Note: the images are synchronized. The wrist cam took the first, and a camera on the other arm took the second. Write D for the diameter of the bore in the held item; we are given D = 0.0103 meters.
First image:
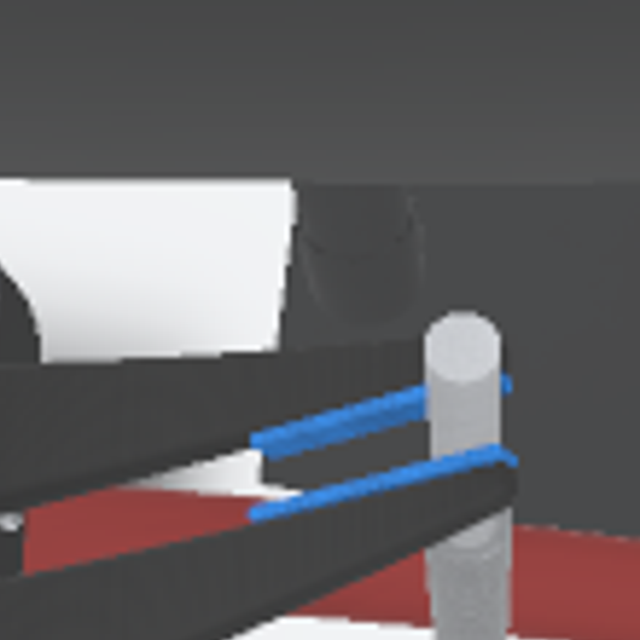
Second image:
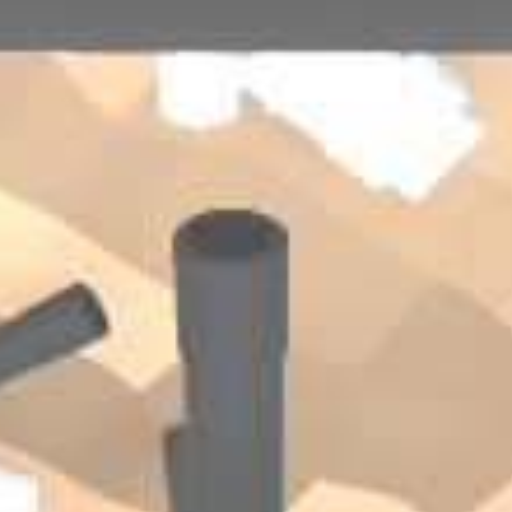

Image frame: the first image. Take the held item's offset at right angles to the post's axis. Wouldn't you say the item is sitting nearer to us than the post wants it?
No

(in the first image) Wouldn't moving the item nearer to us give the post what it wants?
Yes

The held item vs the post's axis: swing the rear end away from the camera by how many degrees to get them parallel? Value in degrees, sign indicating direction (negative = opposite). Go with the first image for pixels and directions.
0
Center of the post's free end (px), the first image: [462, 347]
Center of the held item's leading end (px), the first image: [367, 276]
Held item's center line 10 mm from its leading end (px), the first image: [360, 234]
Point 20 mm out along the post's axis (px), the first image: [460, 271]
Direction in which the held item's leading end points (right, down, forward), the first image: [0.01, 0.61, 0.80]
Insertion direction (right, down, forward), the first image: [-0.01, 0.60, 0.80]
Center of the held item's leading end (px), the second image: [230, 236]
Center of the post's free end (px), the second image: [199, 108]
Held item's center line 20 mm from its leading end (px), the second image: [233, 368]
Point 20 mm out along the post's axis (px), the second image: [202, 244]
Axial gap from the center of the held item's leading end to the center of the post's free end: 11 mm
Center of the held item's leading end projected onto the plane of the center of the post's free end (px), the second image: [230, 153]
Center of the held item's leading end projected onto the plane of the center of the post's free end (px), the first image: [372, 319]

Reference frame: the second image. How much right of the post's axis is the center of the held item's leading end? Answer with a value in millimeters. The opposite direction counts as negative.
4

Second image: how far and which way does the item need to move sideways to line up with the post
4 mm left
